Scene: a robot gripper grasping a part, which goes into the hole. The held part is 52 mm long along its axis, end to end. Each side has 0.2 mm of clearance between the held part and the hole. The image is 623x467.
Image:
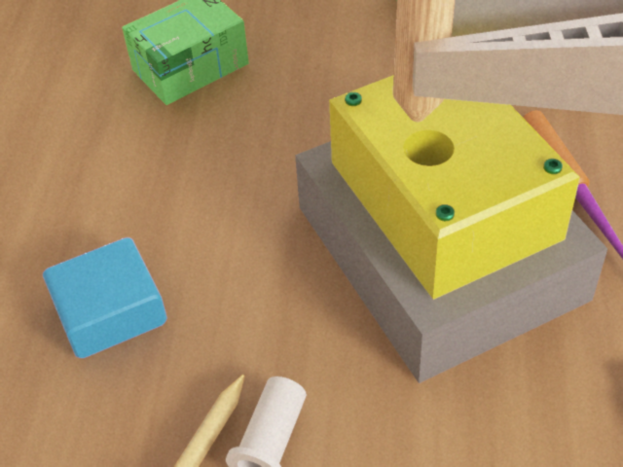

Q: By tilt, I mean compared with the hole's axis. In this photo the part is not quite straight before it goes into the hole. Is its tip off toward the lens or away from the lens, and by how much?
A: Toward the lens, 3°
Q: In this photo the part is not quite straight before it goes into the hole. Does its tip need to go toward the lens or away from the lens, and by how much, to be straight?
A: Away from the lens, 3°
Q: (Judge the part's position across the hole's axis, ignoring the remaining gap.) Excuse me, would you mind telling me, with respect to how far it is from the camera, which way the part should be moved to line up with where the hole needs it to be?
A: Nearer the camera
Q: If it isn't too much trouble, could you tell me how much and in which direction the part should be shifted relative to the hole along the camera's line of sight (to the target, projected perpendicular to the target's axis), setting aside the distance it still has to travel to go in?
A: 1.3 mm toward the camera
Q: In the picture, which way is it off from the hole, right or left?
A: left
